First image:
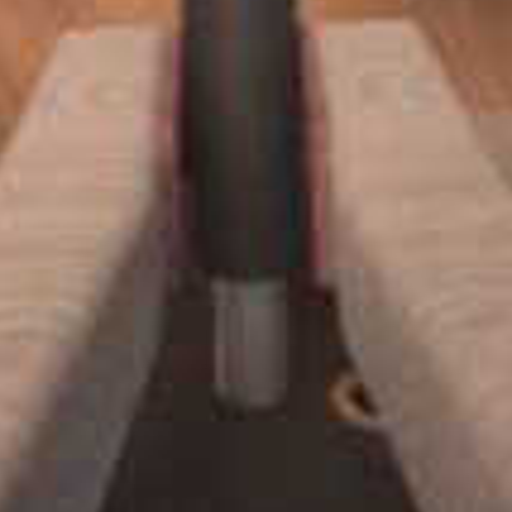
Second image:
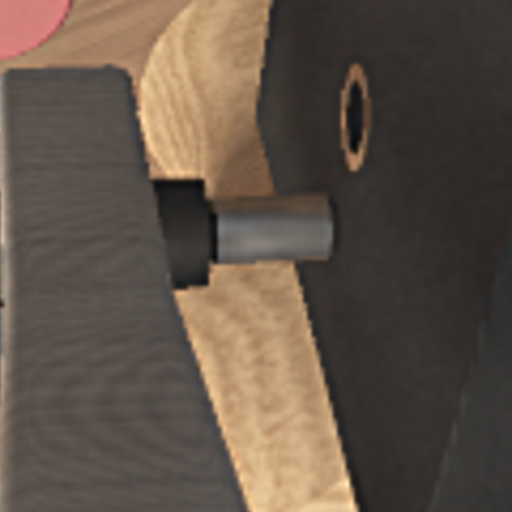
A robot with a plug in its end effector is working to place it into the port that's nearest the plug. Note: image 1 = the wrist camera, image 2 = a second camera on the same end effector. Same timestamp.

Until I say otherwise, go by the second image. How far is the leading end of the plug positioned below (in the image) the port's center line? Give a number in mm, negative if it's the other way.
9
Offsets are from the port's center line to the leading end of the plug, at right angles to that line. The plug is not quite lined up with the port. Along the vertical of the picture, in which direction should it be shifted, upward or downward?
Upward
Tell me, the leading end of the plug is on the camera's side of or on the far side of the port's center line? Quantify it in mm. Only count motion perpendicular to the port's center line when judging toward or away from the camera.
5 mm to the far side
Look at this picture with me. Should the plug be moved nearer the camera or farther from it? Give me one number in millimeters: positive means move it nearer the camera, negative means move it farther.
+5 mm
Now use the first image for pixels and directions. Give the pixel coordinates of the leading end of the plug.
(253, 395)
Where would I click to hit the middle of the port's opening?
(387, 399)
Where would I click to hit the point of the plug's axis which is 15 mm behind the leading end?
(246, 201)
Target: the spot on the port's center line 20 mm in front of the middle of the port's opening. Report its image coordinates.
(392, 139)
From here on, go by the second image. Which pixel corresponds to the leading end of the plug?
(334, 226)
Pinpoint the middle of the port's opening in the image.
(355, 117)
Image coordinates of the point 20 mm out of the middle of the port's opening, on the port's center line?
(104, 112)
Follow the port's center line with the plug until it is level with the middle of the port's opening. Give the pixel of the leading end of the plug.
(337, 226)
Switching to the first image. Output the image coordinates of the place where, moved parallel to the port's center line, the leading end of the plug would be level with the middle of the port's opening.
(252, 399)
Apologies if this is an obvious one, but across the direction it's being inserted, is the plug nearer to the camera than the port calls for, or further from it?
nearer
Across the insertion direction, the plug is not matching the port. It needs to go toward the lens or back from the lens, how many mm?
Back from the lens, 1 mm.
